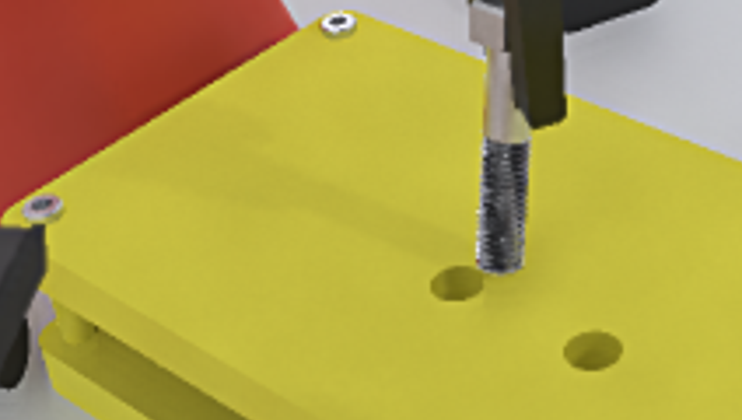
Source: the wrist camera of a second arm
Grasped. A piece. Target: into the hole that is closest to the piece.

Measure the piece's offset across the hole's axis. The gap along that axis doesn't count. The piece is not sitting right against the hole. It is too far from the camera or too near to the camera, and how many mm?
Too far from the camera, by 1.3 mm.
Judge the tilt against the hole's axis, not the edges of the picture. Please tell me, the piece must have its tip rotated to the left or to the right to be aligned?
To the right.
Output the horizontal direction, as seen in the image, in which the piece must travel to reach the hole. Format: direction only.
left
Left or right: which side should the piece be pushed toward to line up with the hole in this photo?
left
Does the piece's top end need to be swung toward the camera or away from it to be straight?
The top end needs to be swung toward the camera.
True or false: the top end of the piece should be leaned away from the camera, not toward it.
False
